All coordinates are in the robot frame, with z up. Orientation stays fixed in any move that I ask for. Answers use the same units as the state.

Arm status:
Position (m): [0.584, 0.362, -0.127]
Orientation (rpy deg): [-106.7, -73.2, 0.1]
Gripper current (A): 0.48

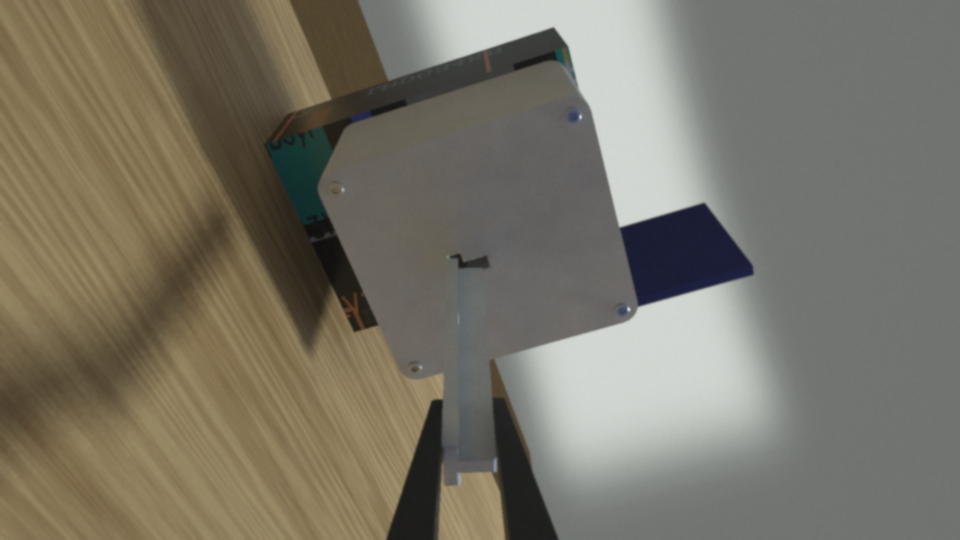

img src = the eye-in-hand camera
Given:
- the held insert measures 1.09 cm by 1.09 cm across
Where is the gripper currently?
[0.584, 0.362, -0.127]
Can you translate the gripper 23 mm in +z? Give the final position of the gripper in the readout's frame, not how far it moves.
[0.584, 0.362, -0.104]
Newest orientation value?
[-106.7, -73.2, 0.1]
